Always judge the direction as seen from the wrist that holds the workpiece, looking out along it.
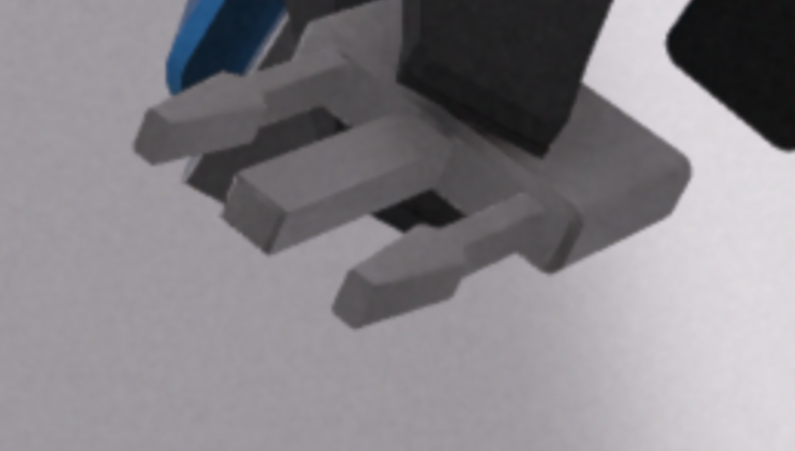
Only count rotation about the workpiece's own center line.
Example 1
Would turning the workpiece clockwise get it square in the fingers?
no

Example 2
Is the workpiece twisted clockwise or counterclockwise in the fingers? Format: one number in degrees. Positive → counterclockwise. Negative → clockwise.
-7
